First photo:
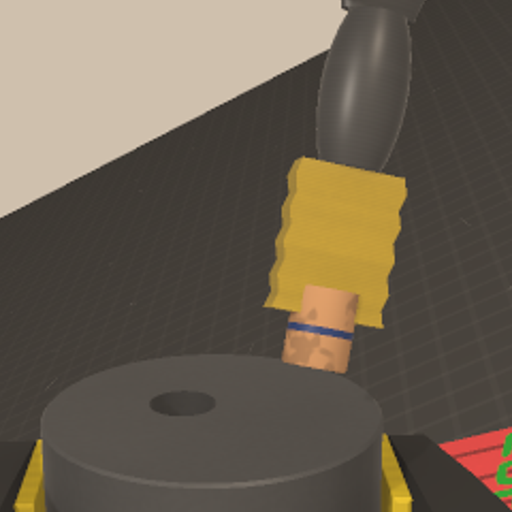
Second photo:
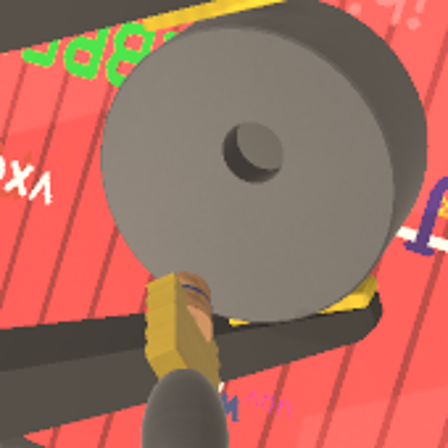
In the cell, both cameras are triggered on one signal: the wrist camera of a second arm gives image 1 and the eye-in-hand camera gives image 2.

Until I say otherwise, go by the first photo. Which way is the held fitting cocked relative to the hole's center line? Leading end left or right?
left

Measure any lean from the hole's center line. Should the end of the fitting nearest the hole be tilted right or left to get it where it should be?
right

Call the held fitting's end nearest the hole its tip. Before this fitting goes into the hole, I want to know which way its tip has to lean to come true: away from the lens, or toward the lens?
Away from the lens

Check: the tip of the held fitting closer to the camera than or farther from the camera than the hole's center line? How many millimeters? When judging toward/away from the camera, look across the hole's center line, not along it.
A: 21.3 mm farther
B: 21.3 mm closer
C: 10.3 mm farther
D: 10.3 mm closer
D

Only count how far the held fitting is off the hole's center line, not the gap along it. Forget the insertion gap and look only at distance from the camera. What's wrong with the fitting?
Too close to the camera.

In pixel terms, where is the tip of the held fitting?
(313, 367)

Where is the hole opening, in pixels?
(182, 403)

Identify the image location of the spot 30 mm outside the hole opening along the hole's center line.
(176, 148)

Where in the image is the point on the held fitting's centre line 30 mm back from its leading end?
(363, 92)

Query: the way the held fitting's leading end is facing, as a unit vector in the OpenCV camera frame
[-0.18, 0.98, -0.03]

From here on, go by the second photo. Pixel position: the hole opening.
(252, 152)

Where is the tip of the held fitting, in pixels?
(182, 294)

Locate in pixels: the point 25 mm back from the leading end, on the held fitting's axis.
(184, 409)

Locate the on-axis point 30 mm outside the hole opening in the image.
(162, 241)

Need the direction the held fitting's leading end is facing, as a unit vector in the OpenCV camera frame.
[-0.01, -0.50, 0.86]

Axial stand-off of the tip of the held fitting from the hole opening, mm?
8.2 mm

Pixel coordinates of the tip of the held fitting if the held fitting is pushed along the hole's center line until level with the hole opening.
(205, 270)

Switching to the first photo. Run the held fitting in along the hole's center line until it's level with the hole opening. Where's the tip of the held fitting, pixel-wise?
(312, 438)

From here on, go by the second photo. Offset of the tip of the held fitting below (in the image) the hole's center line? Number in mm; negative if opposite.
16.8

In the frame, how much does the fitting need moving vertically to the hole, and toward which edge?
16.8 mm, toward the top edge

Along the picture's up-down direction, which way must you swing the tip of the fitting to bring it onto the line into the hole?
Downward

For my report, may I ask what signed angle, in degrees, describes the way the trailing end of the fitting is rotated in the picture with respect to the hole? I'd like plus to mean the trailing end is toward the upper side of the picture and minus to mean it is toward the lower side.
-5.5°
